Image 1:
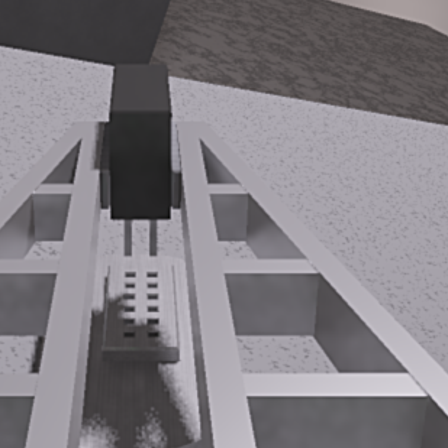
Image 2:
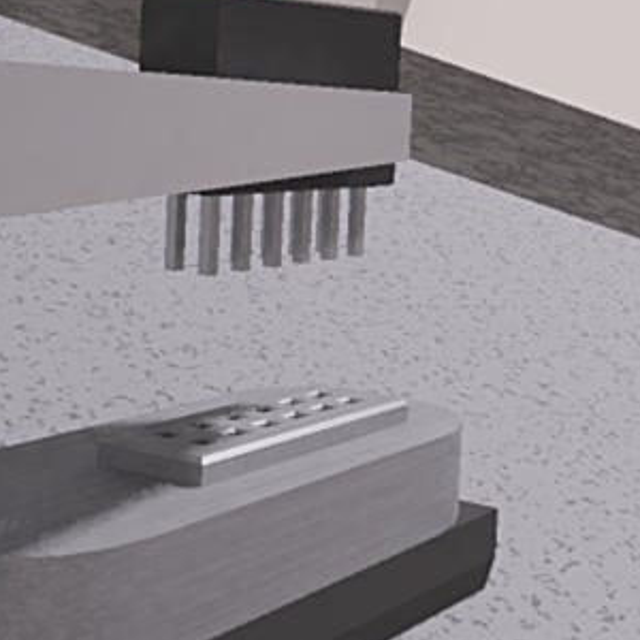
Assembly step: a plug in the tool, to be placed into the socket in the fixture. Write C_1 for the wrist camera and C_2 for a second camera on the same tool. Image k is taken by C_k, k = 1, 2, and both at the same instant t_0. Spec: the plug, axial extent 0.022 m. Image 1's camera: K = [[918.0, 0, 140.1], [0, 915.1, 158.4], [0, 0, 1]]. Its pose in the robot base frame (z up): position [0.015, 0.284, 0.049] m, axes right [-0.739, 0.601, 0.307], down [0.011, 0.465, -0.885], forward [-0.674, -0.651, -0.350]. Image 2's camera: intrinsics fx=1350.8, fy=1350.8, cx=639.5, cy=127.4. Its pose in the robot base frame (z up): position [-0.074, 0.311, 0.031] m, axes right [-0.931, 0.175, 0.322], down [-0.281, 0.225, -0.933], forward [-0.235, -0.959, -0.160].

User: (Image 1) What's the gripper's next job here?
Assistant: It's lined up and straight, so slide it straight in.
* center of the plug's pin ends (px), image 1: (140, 227)
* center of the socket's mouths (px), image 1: (141, 302)
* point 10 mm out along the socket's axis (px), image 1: (141, 243)
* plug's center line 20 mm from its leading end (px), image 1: (140, 96)
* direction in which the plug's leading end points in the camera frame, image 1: [0.00, 0.93, 0.37]
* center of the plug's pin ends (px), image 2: (270, 262)
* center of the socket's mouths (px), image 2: (265, 416)
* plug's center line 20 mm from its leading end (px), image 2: (280, 20)
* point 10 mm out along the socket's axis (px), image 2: (270, 295)
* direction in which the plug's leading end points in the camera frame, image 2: [-0.05, 1.00, 0.02]
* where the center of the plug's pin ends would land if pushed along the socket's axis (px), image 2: (263, 416)
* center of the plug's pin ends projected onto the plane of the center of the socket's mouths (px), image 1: (140, 303)
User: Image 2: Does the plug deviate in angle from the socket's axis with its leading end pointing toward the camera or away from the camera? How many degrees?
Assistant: 0 degrees
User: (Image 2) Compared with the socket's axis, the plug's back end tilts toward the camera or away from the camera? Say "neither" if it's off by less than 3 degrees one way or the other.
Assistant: neither
